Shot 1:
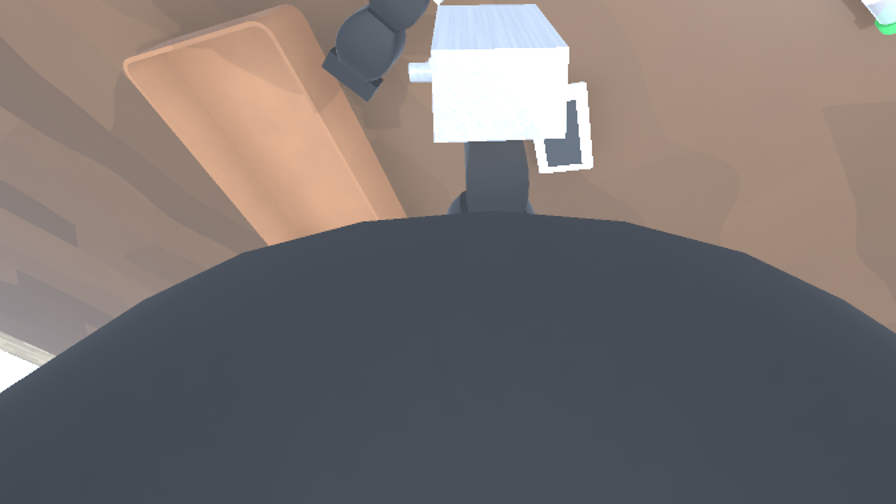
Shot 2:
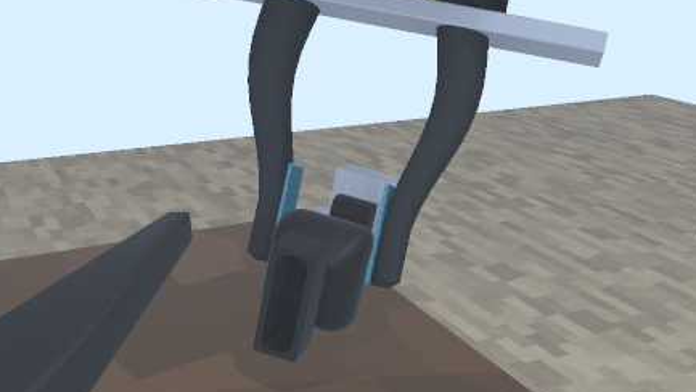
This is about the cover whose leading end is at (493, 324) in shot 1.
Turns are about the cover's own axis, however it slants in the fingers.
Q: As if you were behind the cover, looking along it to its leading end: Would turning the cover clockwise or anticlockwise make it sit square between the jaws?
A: clockwise
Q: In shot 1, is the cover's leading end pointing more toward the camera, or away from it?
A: away
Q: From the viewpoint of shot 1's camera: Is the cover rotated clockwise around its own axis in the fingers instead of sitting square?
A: no
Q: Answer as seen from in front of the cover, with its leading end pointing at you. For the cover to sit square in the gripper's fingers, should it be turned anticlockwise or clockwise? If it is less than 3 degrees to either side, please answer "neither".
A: anticlockwise
